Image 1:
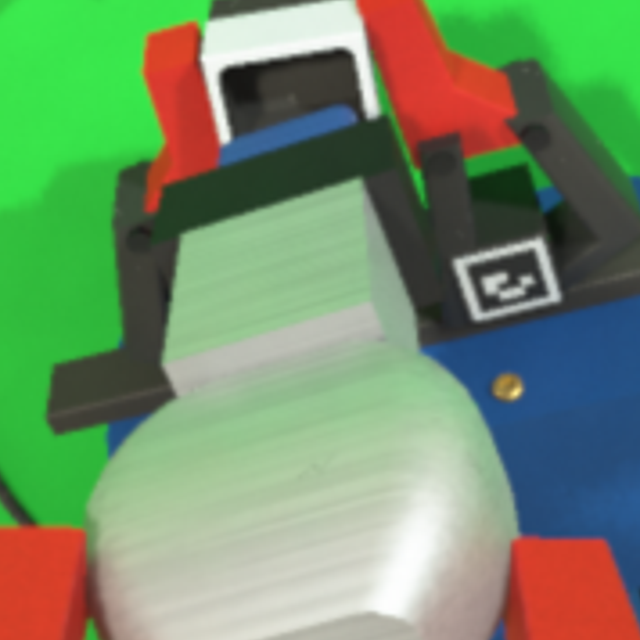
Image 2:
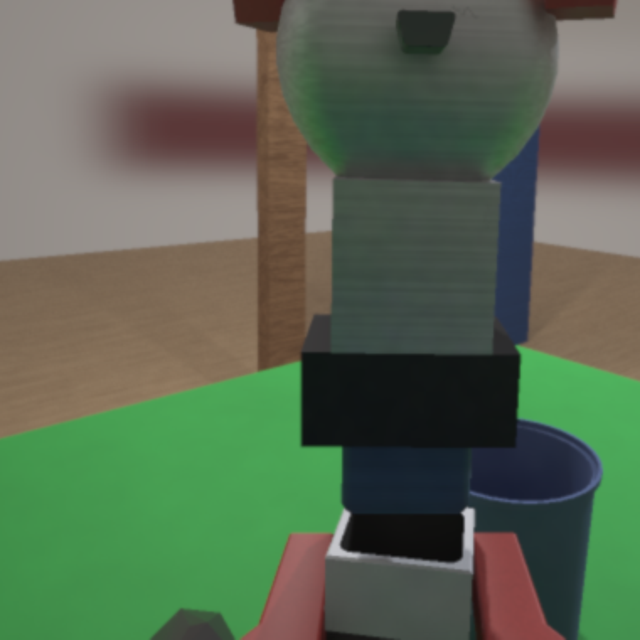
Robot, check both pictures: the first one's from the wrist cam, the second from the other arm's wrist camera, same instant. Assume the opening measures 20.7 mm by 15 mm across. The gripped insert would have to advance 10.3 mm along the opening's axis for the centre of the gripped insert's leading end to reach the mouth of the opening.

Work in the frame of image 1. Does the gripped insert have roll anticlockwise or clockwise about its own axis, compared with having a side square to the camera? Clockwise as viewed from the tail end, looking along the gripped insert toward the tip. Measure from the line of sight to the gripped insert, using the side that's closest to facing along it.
Anticlockwise

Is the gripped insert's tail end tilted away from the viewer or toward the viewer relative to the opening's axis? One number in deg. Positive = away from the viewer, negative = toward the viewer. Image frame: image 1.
0

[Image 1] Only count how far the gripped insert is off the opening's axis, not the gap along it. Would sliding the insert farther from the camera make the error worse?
Yes

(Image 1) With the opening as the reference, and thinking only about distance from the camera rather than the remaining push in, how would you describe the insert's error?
Further from the camera than the target

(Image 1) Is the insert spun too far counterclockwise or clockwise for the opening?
Counterclockwise

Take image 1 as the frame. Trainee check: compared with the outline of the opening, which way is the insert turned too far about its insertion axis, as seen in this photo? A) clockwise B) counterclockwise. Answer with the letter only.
B

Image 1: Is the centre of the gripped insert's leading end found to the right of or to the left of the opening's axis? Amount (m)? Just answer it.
Right, 0.001 m

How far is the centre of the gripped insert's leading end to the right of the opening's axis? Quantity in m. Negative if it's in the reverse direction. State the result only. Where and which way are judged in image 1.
0.001
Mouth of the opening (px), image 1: (292, 101)
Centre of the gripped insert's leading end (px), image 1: (299, 163)
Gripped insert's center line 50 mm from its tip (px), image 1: (298, 398)
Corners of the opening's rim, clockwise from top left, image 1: (214, 67), (353, 44), (370, 134), (234, 156)
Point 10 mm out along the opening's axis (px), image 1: (292, 133)
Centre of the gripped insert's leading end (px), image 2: (403, 489)
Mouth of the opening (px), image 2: (404, 530)
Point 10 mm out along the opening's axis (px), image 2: (406, 476)
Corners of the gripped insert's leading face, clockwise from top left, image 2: (347, 468), (456, 468), (467, 513), (343, 513)
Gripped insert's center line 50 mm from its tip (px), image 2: (412, 186)
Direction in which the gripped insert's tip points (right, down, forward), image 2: [-0.03, 0.99, 0.15]
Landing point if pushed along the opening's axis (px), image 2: (402, 546)
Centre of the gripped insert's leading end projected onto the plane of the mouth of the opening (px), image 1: (299, 128)
